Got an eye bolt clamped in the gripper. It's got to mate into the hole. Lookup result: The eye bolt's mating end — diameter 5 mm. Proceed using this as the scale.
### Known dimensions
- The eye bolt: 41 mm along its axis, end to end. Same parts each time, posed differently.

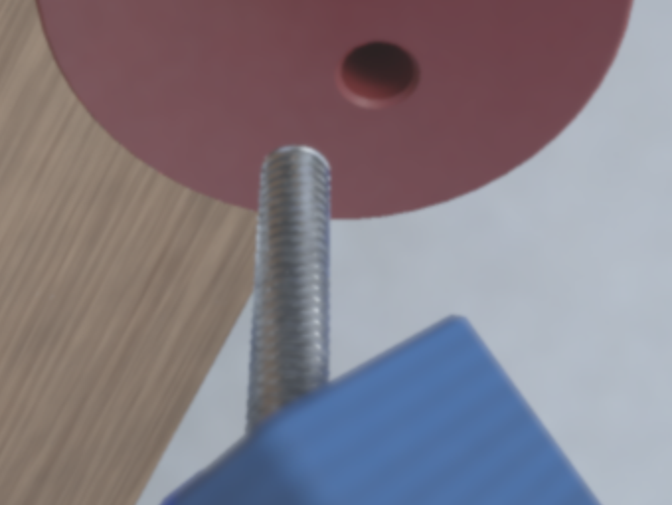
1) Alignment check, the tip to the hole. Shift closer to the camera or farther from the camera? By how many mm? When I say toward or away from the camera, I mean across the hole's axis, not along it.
1.9 mm closer

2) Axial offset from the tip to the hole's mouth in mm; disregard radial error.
8.0 mm

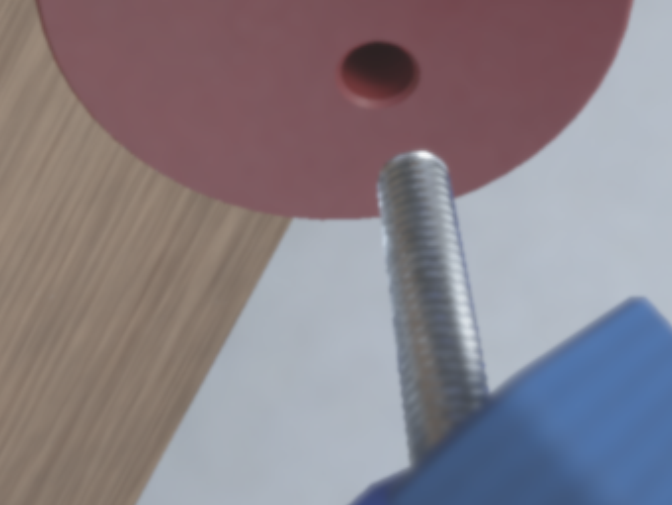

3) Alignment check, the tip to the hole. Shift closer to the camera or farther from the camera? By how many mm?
0.1 mm farther

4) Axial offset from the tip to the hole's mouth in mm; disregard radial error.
11.2 mm

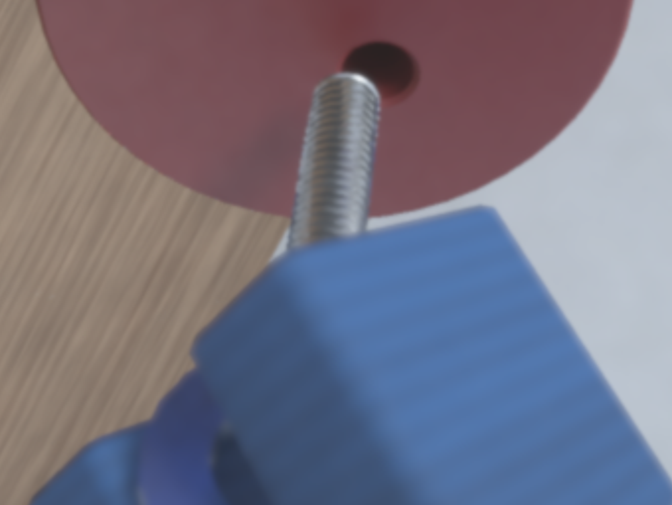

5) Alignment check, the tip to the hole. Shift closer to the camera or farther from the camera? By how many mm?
0.5 mm farther

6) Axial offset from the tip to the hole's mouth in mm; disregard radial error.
3.1 mm

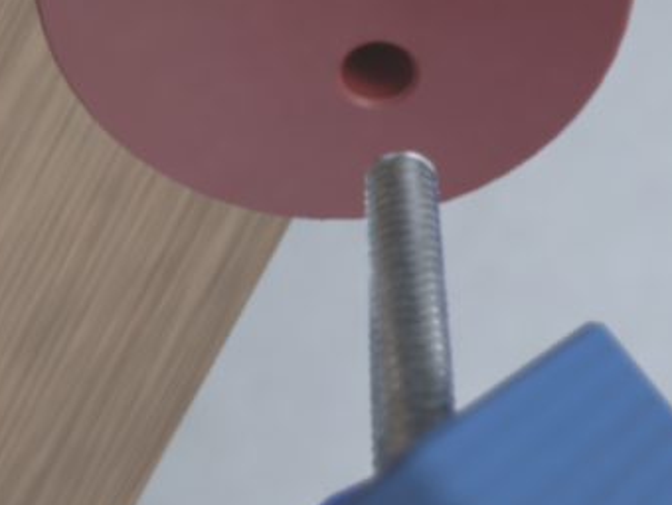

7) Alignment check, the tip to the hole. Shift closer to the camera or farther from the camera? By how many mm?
0.6 mm closer

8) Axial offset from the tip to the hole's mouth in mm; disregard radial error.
10.2 mm

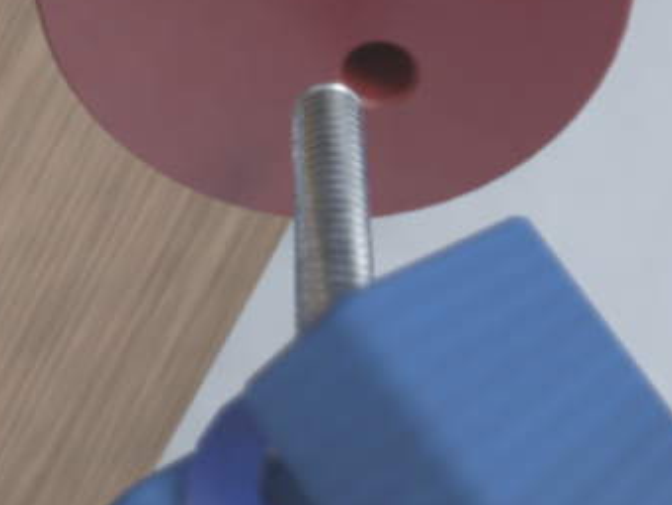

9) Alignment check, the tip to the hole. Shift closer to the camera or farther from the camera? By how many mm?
0.7 mm farther

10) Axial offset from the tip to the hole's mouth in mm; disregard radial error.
4.5 mm

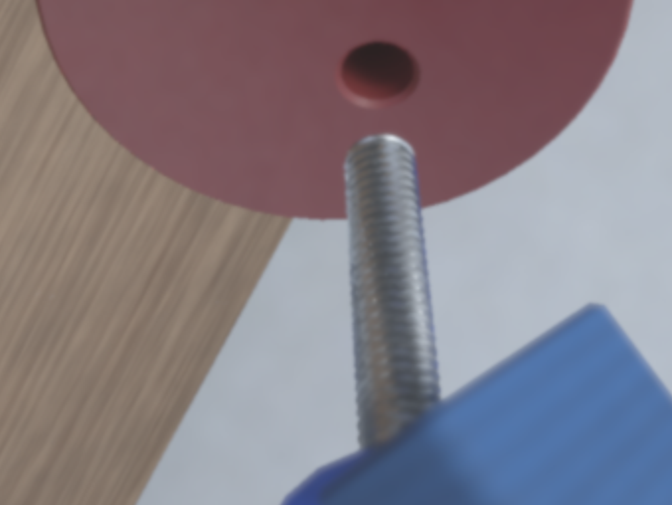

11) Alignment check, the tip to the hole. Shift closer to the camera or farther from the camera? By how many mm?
0.0 mm

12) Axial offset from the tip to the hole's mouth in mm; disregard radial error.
9.0 mm
